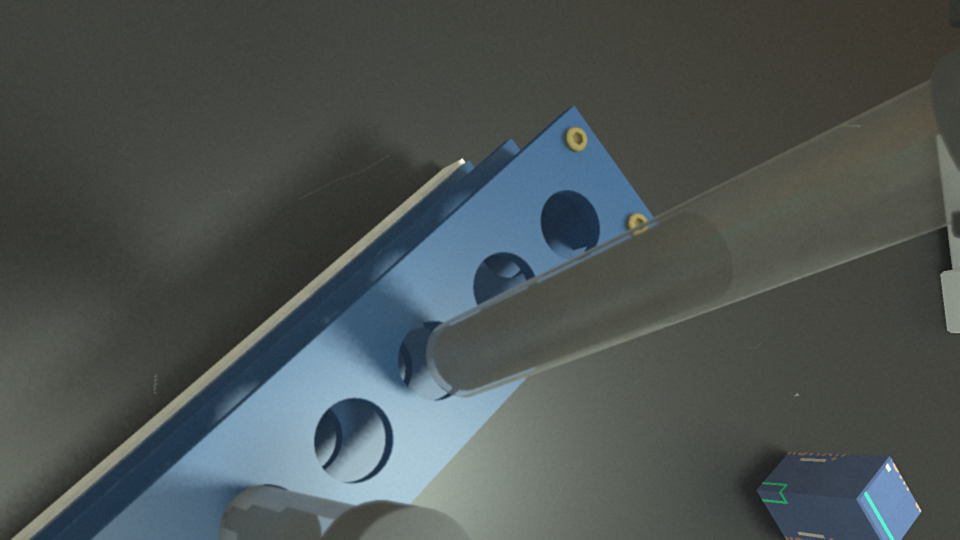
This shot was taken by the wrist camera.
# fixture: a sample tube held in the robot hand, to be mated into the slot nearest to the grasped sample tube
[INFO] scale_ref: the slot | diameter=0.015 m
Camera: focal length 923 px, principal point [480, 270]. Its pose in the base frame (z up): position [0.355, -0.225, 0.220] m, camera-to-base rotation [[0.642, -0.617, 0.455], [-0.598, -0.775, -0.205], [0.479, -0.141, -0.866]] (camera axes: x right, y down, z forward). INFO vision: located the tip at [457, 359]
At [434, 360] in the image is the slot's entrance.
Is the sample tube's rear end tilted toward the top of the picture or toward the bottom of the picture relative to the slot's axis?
Up
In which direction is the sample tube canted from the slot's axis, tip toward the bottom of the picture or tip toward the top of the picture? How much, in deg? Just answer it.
Down, 9 degrees
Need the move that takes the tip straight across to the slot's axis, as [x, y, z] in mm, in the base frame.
[0.1, 0.4, 0.0]
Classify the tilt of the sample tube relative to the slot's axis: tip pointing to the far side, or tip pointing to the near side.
Near side
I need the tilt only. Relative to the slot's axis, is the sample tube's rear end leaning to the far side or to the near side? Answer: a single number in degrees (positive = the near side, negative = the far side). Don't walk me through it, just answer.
-6
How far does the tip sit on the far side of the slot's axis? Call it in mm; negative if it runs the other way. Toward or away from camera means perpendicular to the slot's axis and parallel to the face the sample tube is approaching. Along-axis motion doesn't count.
+0.1
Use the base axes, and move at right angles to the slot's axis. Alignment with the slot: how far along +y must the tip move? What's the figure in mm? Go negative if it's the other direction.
+0.4
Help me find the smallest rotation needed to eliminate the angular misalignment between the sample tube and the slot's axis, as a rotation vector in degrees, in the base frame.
[4, -10, 0]
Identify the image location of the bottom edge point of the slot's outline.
[439, 400]
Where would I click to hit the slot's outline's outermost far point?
[469, 356]
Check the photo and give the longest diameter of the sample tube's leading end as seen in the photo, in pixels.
71 px
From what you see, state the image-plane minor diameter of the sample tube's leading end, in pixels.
58 px
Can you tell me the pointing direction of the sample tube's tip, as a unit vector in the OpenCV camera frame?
[-0.54, 0.30, 0.78]
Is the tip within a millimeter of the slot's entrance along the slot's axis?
No
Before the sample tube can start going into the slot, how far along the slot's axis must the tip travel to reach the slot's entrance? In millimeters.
9.1 mm
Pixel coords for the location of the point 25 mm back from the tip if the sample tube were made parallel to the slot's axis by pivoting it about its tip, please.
[530, 350]
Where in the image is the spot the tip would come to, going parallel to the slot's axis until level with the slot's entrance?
[435, 362]
